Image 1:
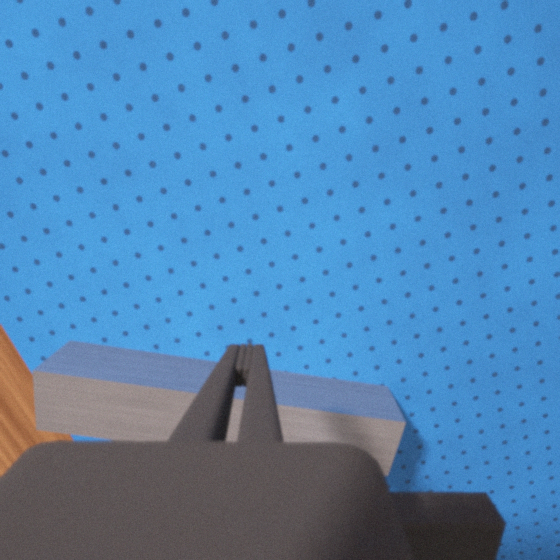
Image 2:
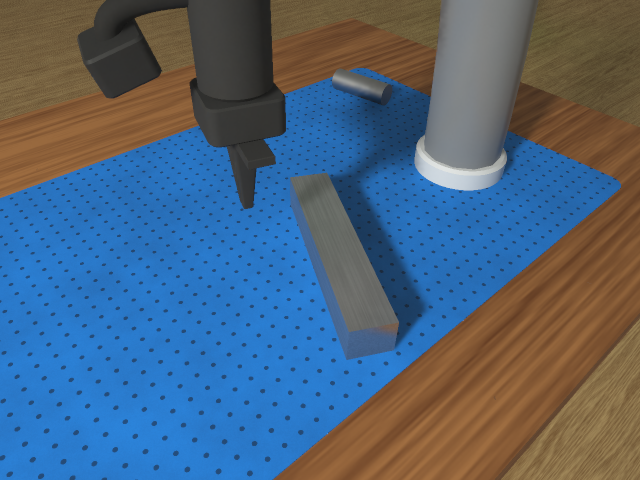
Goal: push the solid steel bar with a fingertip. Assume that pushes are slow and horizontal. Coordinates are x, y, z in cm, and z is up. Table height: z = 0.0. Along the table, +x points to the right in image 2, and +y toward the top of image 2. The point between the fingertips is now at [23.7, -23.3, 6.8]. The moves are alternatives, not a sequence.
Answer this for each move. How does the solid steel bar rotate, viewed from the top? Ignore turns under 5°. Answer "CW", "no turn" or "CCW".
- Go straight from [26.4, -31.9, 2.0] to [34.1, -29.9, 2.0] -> CCW
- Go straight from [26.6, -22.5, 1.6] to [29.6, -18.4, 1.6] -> CW
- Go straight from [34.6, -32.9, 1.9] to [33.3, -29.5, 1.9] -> no turn
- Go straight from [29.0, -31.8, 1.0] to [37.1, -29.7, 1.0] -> CCW
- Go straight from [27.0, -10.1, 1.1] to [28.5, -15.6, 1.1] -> no turn
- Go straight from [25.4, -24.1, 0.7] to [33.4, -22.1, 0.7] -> CCW
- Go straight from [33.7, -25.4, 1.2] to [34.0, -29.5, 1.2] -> no turn
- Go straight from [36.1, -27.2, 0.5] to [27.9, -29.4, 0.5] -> CW
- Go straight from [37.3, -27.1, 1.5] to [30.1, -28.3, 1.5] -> CW
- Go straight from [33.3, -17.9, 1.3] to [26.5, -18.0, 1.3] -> CCW
